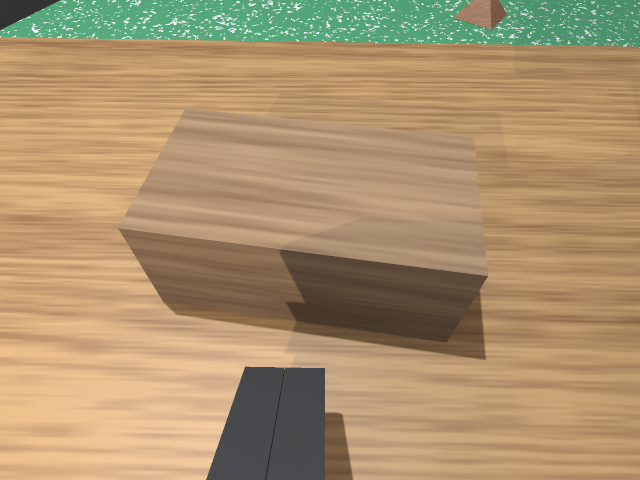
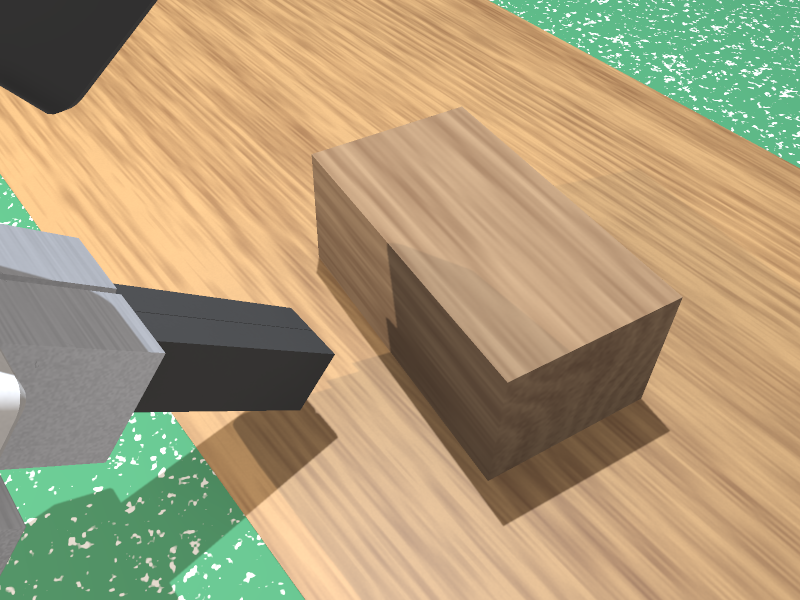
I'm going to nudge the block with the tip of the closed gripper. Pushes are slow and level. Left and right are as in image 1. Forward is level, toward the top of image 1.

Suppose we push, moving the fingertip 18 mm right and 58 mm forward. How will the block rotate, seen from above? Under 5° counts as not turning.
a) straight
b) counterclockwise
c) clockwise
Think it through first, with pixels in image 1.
The push goes from (285, 397) to (340, 238).
In image 1, it goes mostly up.
The center of mass is at (313, 222).
The push's line passes right of the center of mass.
Pushing up, right of the center of mass, turns it counterclockwise.
Answer: b

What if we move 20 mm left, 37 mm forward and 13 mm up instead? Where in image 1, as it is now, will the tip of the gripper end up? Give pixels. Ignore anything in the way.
(224, 266)

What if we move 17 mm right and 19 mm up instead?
(348, 375)

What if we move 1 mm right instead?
(288, 397)

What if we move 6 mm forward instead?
(286, 377)

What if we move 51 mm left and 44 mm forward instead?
(148, 268)
